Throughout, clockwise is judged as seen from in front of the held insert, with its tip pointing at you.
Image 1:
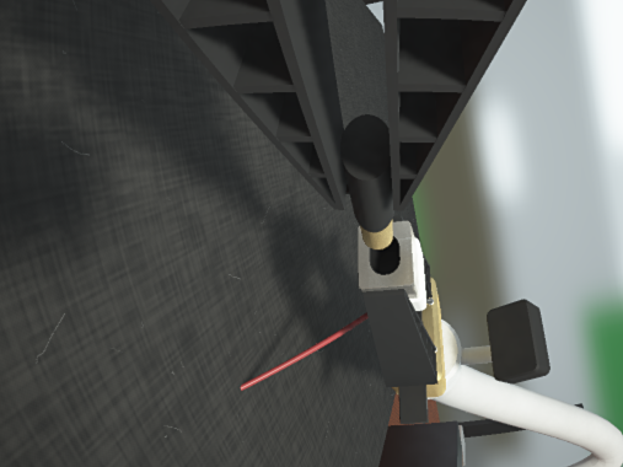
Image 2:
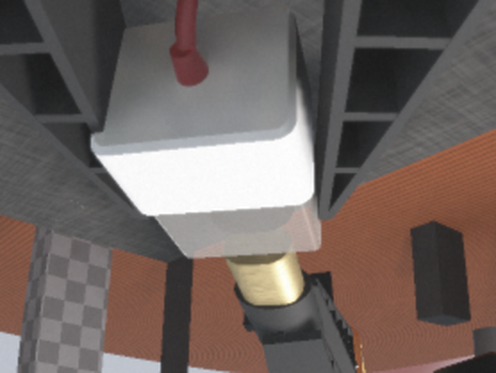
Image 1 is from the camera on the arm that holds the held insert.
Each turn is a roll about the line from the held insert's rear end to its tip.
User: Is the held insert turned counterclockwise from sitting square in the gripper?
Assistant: no
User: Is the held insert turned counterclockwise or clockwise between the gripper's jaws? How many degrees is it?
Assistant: clockwise, 4 degrees
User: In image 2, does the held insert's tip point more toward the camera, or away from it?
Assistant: toward
